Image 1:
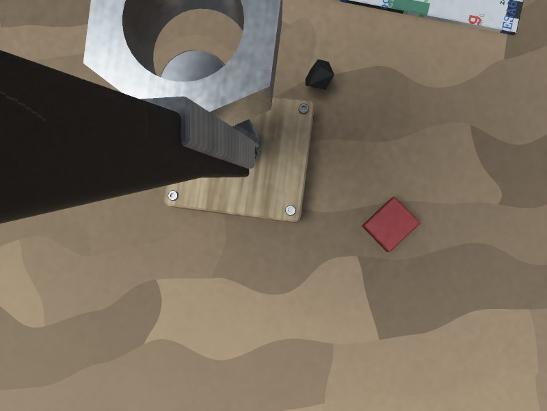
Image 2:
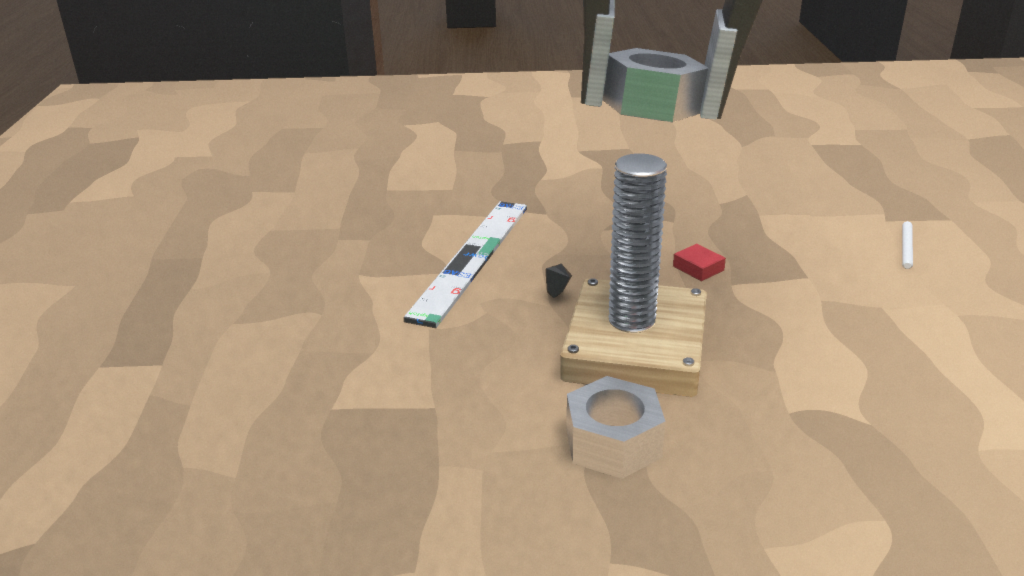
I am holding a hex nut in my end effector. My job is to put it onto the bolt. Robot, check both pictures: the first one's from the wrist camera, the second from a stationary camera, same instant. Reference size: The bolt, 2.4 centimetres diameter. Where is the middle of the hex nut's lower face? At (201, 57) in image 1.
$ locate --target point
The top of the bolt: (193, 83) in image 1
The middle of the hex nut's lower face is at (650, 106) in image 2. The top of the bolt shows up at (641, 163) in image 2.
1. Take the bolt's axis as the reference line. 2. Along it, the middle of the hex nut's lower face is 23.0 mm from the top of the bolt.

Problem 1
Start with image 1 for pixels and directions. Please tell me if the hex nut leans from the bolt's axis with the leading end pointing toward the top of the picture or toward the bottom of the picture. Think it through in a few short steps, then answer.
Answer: Leading end at (201, 57)
20 mm back along its center line: (183, 21)
If it were straight, that would be at (176, 11)
The difference has a component of 9.4 px toward the bottom of the picture
At about 4.63 px/mm, that's 9.4 / 4.63 = 2.0 mm
Its upper end leans asin(2.0 / 20) = 6° that way, so its leading end points toward the top of the picture
Final answer: Up

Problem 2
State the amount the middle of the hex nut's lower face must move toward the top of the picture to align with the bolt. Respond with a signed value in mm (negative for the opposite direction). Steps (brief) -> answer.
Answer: Leading end at (201, 57), bolt at (193, 83)
Gap along the axis ≈ 23.0 mm
Pushed straight on, it lands at (220, 92)
Its miss has a component of 9.3 px toward the bottom of the picture
Scale that way ≈ 3.07 px/mm
Offset = 9.3 / 3.07 = 3.0 mm
Final answer: 3.0

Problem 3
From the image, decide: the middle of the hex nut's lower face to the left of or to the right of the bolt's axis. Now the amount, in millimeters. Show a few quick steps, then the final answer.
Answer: Leading end at (201, 57), bolt at (193, 83)
Gap along the axis ≈ 23.0 mm
Pushed straight on, it lands at (220, 92)
Its miss has a component of 27.8 px to the right
Scale that way ≈ 3.12 px/mm
Offset = 27.8 / 3.12 = 8.9 mm
Final answer: Right, 8.9 mm
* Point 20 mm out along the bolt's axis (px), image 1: (172, 53)
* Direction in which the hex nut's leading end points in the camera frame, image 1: [0.01, -0.01, 1.00]
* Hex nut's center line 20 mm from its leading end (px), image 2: (657, 61)
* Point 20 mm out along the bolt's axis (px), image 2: (643, 120)
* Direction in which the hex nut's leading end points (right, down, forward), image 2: [-0.09, 0.88, 0.46]
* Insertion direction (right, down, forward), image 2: [0.02, 0.85, 0.52]
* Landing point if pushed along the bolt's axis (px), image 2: (647, 155)

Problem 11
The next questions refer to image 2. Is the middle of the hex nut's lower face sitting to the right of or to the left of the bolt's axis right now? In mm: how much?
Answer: Right, 2.6 mm

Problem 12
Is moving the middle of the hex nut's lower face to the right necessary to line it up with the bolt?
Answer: No

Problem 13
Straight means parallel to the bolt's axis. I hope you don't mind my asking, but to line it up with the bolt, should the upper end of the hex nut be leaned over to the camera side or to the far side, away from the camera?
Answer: Camera side

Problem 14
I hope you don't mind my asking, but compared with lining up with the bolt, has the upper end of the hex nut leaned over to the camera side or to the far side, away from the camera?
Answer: Far side
